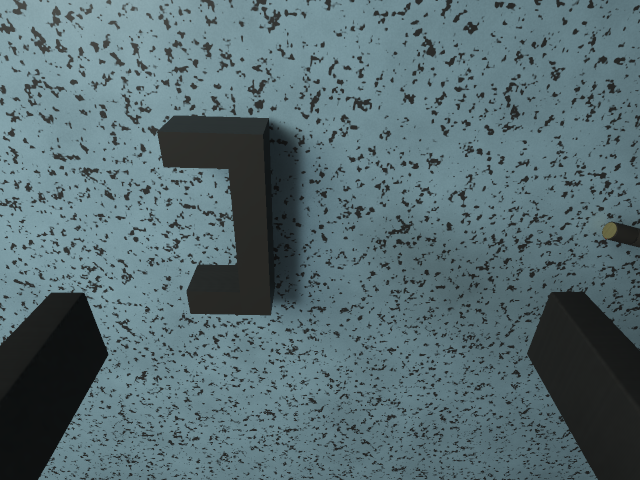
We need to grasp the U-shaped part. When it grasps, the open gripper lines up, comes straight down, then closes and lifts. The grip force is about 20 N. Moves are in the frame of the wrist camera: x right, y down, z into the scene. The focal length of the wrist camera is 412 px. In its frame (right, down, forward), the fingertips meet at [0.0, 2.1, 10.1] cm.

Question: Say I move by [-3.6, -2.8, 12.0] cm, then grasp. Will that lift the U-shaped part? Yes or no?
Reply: Yes

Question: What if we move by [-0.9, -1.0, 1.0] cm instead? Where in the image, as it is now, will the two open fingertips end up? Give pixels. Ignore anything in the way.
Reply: [83, 279] and [485, 279]

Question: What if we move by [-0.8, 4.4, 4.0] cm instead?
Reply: [137, 430] and [452, 429]
